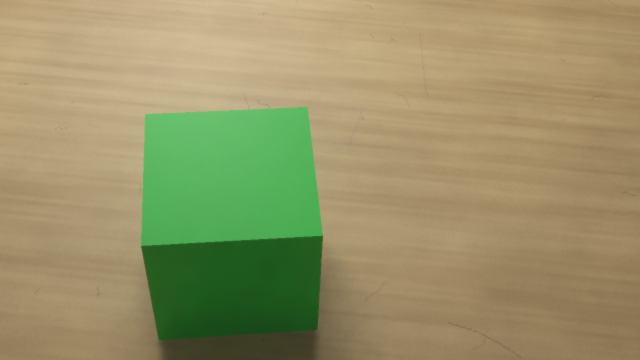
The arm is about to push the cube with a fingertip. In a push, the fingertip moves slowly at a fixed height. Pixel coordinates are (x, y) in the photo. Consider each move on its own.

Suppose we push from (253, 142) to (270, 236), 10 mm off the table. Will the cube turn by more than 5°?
Yes.

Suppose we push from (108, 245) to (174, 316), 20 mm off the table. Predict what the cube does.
It slides, and turns counterclockwise by about 25° (seen from above).

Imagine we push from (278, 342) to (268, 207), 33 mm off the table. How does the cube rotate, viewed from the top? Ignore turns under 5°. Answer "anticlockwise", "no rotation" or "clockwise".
anticlockwise
